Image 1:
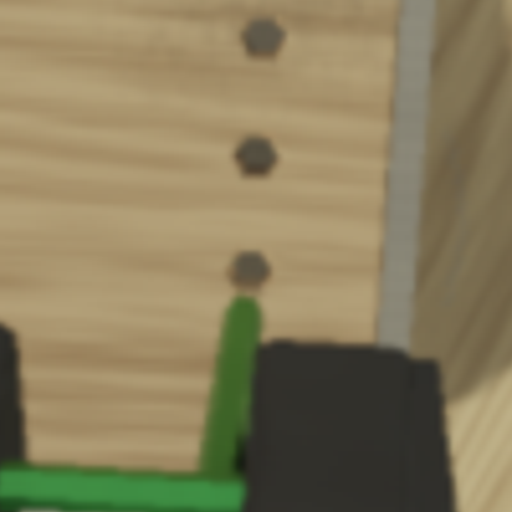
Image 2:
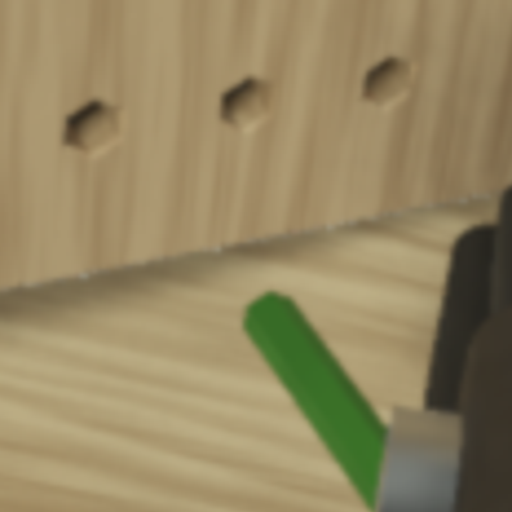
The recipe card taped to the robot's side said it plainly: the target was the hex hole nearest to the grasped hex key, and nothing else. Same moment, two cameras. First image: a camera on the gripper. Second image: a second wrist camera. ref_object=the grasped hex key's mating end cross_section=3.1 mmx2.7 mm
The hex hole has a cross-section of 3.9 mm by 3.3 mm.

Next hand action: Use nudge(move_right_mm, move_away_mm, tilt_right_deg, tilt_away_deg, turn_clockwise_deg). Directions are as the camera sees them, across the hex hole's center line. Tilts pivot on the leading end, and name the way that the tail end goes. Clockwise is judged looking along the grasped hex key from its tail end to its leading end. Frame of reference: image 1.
nudge(0.1, 2.4, 0, 0, 0)
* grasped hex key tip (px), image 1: (244, 311)
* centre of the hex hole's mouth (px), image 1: (251, 271)
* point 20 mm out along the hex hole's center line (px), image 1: (240, 345)
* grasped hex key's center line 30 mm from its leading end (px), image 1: (223, 454)
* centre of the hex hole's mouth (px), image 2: (94, 129)
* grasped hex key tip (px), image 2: (265, 310)
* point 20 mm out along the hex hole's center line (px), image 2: (231, 328)
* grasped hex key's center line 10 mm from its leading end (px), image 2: (349, 426)
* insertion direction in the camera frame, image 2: [-0.52, -0.56, 0.65]
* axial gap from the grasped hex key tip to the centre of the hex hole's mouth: 19.0 mm
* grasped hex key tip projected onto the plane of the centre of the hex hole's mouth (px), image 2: (132, 125)
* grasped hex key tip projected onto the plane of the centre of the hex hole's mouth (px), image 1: (254, 244)
